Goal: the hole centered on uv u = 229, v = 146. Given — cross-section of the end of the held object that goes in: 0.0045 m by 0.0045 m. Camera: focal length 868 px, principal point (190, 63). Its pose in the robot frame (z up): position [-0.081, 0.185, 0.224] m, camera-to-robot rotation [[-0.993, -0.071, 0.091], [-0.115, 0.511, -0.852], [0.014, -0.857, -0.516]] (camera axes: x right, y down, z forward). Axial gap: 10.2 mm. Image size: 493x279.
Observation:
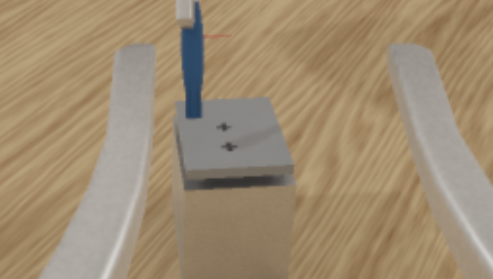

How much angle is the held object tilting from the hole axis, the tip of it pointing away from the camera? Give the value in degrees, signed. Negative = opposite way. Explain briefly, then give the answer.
If it were straight, the held object would be seen about 60° from end-on
It's seen about 94° from end-on
Its tail end leans 94 - 60 = 34° further from the camera, so its tip points nearer to the camera
=> -34

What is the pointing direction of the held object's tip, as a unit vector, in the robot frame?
[-0.10, 0.62, -0.78]

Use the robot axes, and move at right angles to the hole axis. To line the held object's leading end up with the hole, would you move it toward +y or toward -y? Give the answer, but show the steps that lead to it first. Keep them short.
Move to the right ≈ 10.4 mm, along [-1.00, -0.08, 0.01]
Move further from the camera ≈ 1.8 mm, along [0.08, -0.99, -0.08]
y: 10.4 × -0.08 + 1.8 × -0.99 = -2.6 mm
=> -y

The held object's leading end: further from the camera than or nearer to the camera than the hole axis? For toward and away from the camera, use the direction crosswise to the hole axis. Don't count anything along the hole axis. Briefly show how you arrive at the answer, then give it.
Tip at (193, 118), hole at (229, 146)
Gap along the axis ≈ 10.2 mm
Pushed straight in, it lands at (193, 148)
Its miss has a component of 3.3 px nearer to the camera
Scale that way ≈ 1.82 px/mm
Offset = 3.3 / 1.82 = 1.8 mm
=> Nearer

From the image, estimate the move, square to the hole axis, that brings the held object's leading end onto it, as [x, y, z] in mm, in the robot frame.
[-10.2, -2.6, 0.0]

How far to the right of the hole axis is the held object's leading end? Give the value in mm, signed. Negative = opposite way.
-10.4

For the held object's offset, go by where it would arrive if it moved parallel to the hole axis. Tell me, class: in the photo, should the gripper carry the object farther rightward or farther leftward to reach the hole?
It should carry it farther rightward.

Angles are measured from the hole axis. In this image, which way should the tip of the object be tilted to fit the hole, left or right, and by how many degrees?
Left, 2 degrees

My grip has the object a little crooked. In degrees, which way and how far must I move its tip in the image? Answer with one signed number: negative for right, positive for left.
2°
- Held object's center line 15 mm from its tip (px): (192, 66)
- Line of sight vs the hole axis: 58°
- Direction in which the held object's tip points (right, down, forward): [0.02, 0.99, -0.14]
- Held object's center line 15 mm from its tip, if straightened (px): (194, 71)
